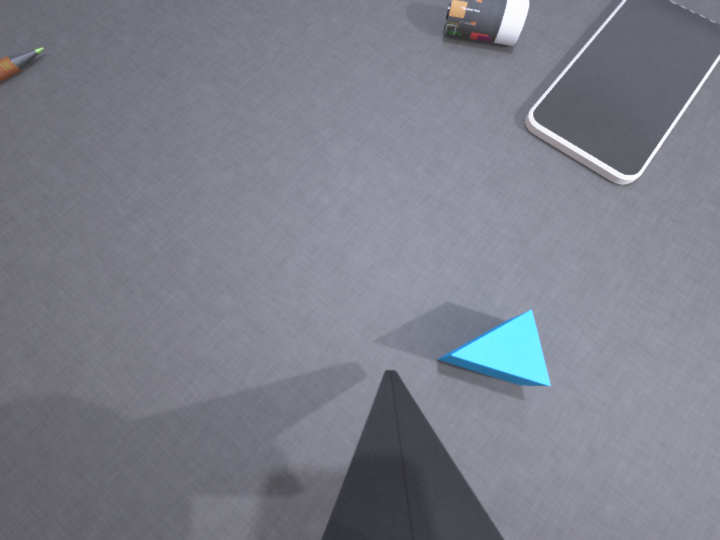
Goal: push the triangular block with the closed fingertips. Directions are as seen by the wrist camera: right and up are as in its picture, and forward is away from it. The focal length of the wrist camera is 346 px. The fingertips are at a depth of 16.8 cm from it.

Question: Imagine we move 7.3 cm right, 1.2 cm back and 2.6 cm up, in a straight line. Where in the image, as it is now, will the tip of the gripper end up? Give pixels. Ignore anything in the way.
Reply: (555, 325)

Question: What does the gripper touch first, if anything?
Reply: The triangular block

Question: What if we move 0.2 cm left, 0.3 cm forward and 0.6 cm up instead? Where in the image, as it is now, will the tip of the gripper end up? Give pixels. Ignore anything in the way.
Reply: (384, 362)

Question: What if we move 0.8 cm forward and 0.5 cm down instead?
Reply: (388, 379)
